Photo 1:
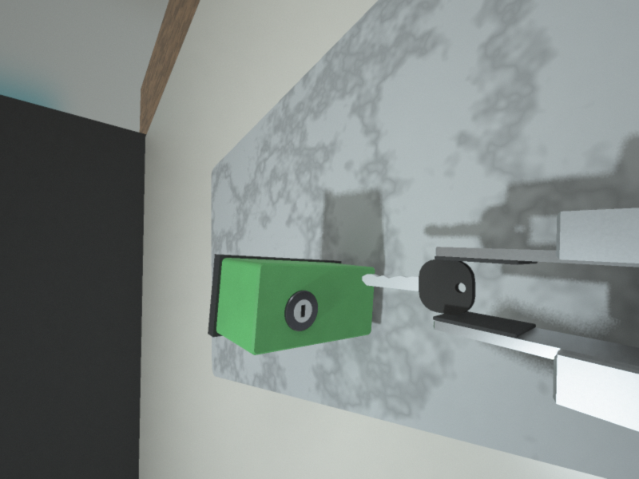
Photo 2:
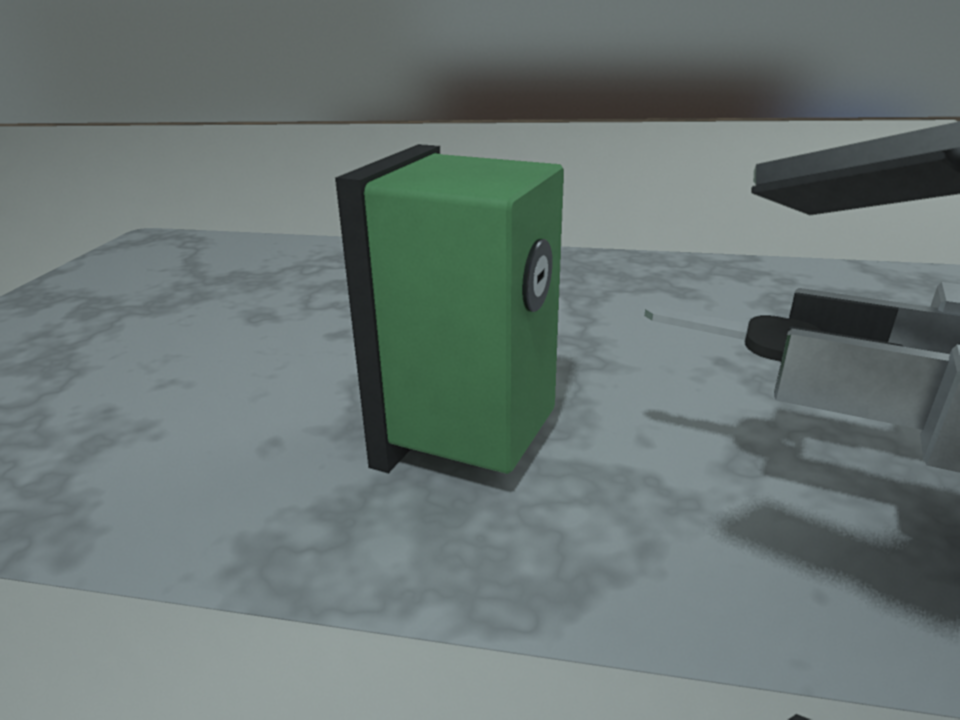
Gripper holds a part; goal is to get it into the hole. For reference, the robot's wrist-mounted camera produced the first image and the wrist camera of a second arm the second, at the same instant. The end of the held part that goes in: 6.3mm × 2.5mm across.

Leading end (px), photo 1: (363, 278)
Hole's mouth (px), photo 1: (303, 310)
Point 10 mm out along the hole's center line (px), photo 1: (314, 314)
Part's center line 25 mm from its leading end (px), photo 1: (408, 282)
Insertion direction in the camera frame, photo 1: [-0.65, -0.01, 0.76]
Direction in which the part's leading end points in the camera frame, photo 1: [-0.69, 0.02, 0.72]
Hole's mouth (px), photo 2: (540, 276)
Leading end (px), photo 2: (645, 311)
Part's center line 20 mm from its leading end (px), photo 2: (709, 324)
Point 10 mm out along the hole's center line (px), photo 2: (572, 280)
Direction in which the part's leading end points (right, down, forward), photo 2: [-0.92, -0.22, 0.31]
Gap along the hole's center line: 28.1 mm
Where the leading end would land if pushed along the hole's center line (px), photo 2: (561, 297)
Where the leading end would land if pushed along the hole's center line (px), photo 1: (326, 273)
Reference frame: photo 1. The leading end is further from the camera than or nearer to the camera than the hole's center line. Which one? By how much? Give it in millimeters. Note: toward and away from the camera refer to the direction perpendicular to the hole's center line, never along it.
Further, 11.2 mm
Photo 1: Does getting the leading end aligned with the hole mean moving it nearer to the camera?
Yes
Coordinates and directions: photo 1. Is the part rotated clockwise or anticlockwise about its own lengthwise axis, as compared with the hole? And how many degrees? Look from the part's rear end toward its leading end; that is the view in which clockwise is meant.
Anticlockwise, 3°
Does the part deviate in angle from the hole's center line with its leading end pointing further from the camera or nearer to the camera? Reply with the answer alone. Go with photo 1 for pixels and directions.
Nearer
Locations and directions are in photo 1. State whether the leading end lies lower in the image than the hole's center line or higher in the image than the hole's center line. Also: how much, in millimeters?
Higher, 23.2 mm
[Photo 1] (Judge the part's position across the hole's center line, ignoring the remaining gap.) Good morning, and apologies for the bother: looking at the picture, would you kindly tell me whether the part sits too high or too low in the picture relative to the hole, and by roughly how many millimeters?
Too high, by 23.2 mm
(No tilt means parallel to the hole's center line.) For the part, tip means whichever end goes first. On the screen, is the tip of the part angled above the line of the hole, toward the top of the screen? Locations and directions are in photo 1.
No
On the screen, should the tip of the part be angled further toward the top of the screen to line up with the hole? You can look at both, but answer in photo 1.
Yes
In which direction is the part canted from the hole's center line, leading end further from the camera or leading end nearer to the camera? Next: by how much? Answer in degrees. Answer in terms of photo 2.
Nearer, 3°
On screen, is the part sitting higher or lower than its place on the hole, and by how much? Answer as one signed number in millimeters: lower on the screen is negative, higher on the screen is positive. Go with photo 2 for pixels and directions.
-5.8 mm
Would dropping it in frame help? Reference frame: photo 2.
No
